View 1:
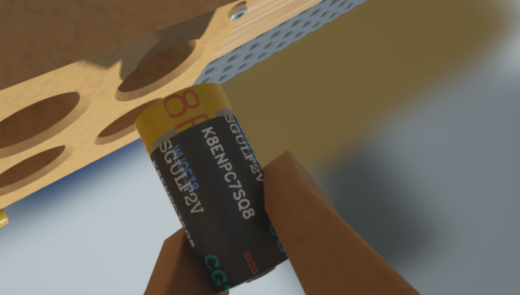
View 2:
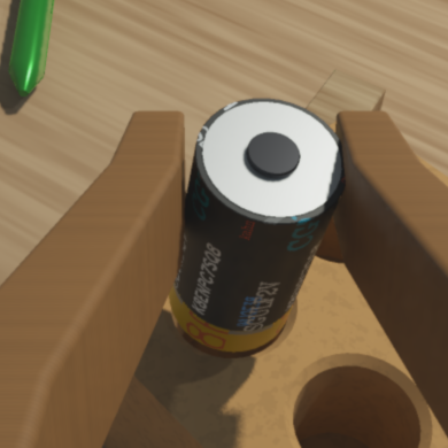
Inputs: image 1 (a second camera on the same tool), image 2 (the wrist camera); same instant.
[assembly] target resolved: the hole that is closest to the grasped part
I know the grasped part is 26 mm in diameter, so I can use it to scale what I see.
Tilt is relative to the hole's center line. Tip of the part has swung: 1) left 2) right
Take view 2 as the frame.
1

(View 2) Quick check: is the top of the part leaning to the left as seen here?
No.

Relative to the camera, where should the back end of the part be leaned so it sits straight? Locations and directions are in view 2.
Away from the camera

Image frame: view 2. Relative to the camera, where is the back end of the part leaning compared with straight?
Toward the camera

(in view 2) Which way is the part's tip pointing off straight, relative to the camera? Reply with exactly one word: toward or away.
away

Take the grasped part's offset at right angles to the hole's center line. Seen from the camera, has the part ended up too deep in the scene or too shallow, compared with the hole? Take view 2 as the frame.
Too shallow

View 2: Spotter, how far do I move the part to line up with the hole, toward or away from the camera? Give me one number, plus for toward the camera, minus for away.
-6.7 mm
